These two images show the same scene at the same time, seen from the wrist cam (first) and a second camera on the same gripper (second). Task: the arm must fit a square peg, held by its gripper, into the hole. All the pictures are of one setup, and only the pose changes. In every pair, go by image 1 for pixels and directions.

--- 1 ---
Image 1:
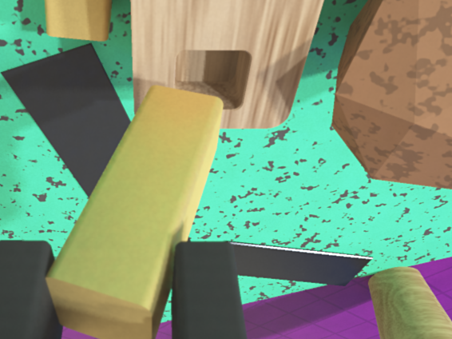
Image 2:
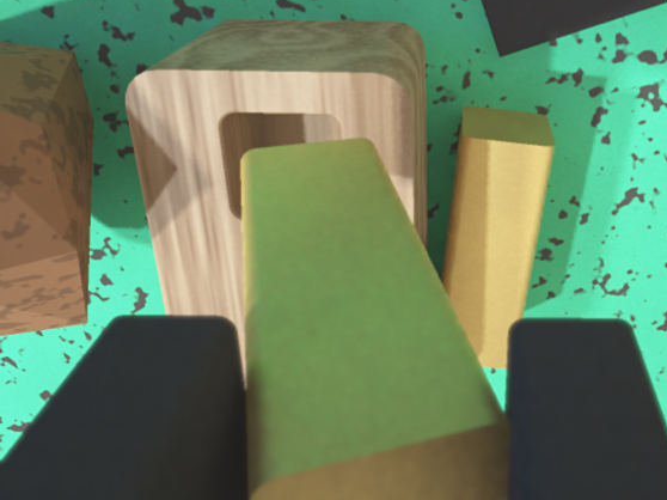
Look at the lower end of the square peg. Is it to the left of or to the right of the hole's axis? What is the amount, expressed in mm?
Left, 8 mm

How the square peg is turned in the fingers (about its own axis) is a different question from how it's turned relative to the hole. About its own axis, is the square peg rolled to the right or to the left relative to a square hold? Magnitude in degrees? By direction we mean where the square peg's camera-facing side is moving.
Right, 0.1 degrees

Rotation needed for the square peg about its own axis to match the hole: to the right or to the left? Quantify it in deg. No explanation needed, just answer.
0.0 degrees

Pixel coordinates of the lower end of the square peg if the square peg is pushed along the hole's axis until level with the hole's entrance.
[180, 86]

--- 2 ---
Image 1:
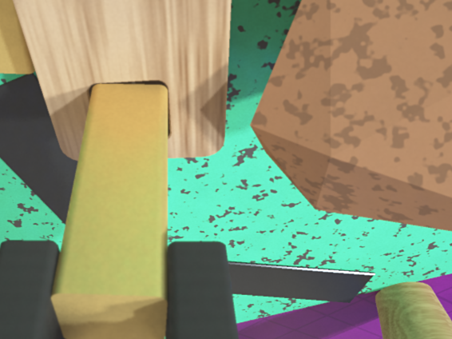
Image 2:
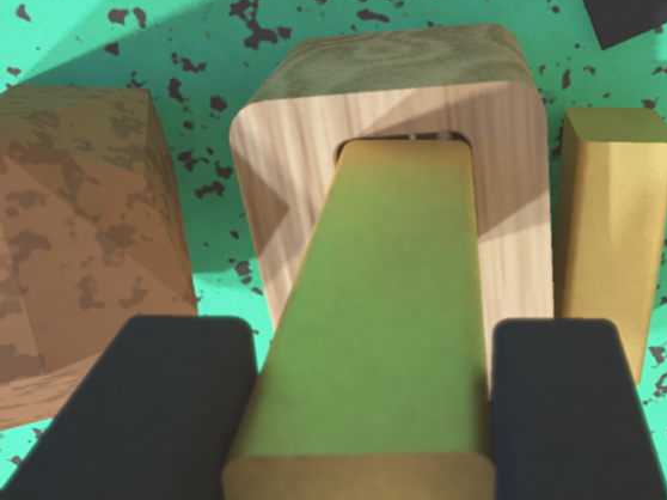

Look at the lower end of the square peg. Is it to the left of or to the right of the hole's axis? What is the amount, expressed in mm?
0 mm

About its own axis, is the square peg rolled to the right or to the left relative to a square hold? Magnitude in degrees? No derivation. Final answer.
0.0 degrees

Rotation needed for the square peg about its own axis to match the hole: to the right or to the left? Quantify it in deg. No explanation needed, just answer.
Left, 5.2 degrees

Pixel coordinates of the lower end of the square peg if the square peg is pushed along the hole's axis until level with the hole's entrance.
[130, 113]

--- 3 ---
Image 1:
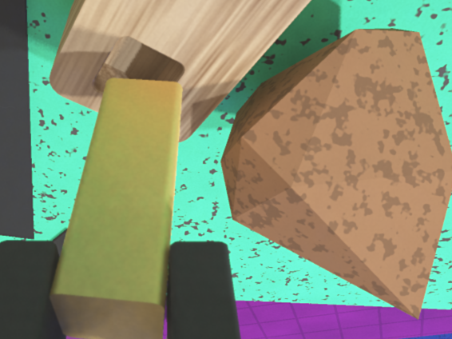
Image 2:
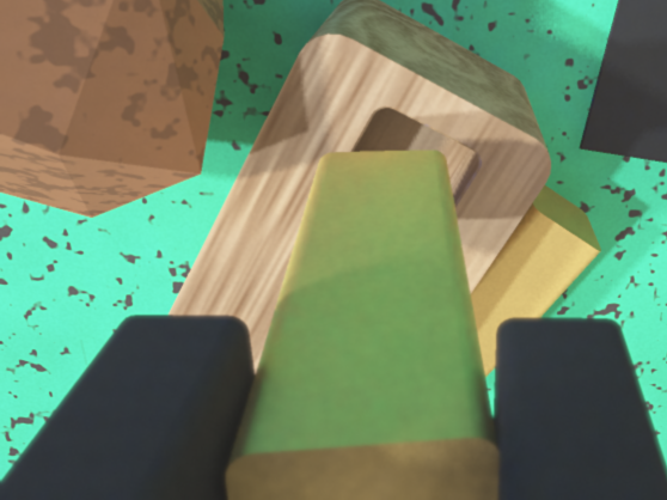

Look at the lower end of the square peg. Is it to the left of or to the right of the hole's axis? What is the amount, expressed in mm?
Right, 2 mm

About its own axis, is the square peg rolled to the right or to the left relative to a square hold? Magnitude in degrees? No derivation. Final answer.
Left, 0.1 degrees

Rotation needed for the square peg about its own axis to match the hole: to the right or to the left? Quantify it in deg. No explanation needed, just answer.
Right, 29.3 degrees

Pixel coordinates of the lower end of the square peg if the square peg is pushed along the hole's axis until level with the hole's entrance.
[146, 80]

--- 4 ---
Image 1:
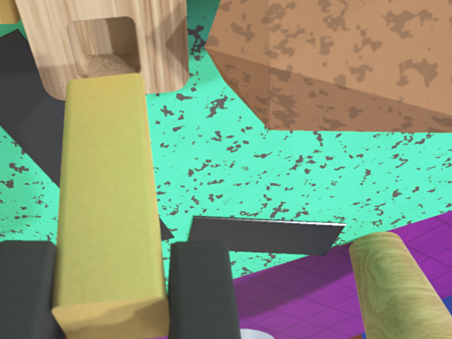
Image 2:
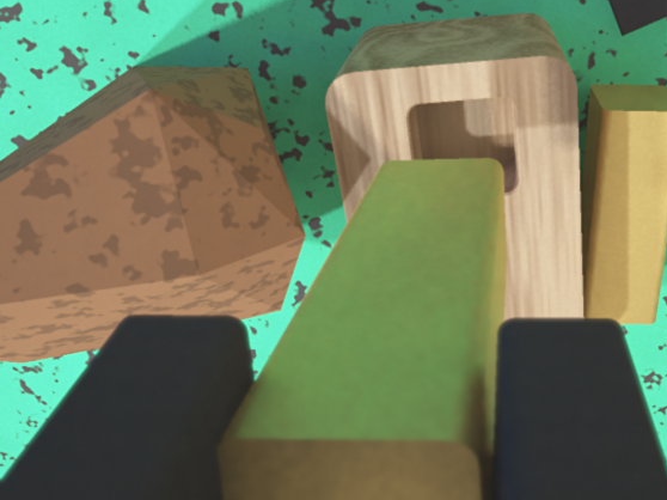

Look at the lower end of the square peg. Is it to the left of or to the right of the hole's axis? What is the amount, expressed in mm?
Right, 3 mm

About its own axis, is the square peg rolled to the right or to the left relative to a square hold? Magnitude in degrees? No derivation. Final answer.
Left, 4.0 degrees

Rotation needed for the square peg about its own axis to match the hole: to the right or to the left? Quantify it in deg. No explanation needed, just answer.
Left, 1.8 degrees

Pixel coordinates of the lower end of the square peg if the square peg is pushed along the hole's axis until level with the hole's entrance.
[115, 50]

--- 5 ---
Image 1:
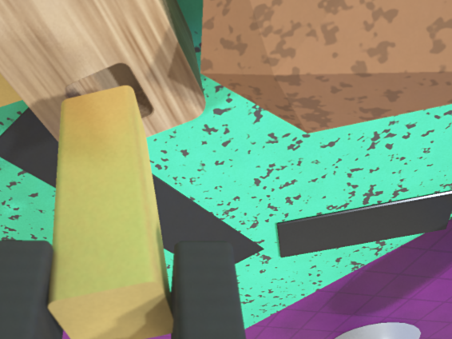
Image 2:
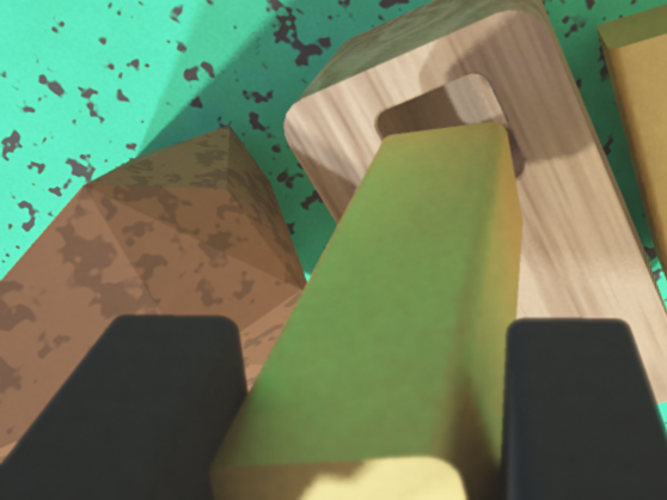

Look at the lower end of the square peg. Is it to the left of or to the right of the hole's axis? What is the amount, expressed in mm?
Left, 1 mm

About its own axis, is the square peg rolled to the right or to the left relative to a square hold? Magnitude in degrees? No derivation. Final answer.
Left, 11.6 degrees

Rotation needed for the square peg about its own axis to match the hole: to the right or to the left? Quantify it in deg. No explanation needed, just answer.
Left, 13.9 degrees

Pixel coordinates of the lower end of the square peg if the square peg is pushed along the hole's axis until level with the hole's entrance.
[106, 96]

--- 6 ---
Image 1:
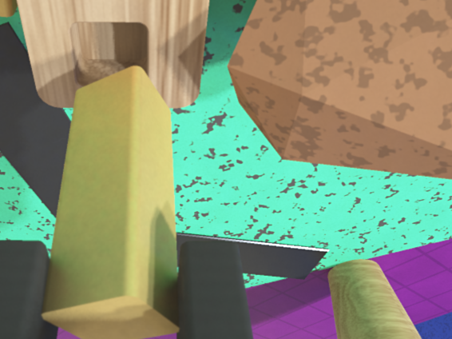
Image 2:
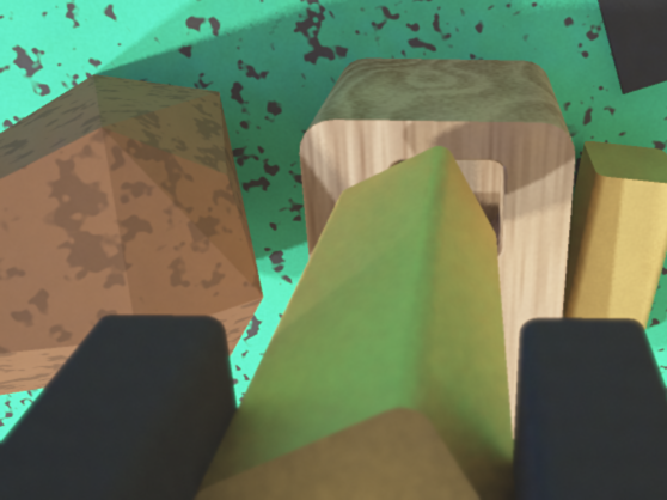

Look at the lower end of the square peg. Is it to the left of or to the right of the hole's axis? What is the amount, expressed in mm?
Right, 4 mm

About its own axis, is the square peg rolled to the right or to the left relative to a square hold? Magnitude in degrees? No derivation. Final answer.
Left, 27.6 degrees

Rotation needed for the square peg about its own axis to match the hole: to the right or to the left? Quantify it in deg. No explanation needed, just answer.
Right, 27.6 degrees

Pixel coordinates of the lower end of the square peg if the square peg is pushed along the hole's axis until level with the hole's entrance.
[126, 75]
